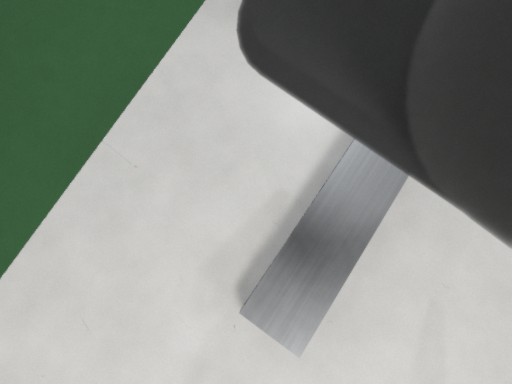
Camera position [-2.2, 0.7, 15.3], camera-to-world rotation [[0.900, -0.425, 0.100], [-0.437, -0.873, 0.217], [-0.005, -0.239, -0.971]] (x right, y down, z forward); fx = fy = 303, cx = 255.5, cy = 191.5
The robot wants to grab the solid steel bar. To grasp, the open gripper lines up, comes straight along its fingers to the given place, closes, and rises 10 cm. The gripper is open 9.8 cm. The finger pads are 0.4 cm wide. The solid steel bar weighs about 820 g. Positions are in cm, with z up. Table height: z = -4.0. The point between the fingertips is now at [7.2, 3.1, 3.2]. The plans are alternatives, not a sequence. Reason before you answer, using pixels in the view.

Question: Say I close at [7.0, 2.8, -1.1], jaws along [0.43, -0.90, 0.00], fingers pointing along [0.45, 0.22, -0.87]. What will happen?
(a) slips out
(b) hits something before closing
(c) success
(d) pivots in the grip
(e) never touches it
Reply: Open fingertips: [316, 112] and [462, 213]
Their height above the table: 2.9 cm
Way in: clear.
Between the pads: nothing. They close 1.4 cm short of it.
Answer: e

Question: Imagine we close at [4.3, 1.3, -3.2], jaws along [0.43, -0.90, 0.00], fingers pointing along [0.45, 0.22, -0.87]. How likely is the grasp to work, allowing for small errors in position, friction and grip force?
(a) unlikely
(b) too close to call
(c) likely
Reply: Open fingertips: [285, 163] and [416, 260]
Their height above the table: 0.8 cm
Way in: clear.
The fingers overlap it by 1.1 cm from their tips.
Width at the pads: 3.9 cm
Once gripped, the pads press on it head-on.
Weight: about 820 g
Center of mass: [345, 211]
The pads can hold that.
Answer: c

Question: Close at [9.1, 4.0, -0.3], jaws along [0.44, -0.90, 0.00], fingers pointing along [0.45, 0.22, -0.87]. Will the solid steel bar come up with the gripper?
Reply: Open fingertips: [340, 74] and [492, 172]
Their height above the table: 3.7 cm
Way in: clear.
Between the pads: nothing. They close 2.3 cm short of it.
Answer: No
